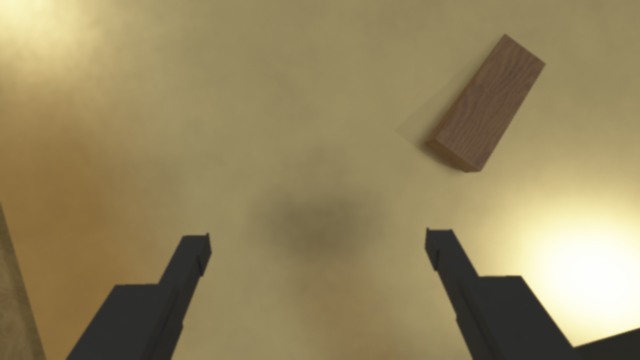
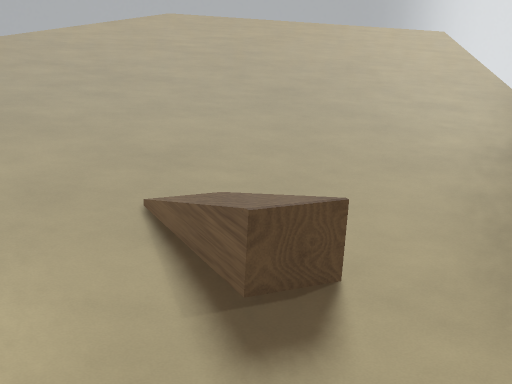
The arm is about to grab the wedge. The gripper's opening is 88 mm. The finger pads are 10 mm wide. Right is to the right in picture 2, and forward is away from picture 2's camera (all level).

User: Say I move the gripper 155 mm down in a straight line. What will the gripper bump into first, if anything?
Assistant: The table
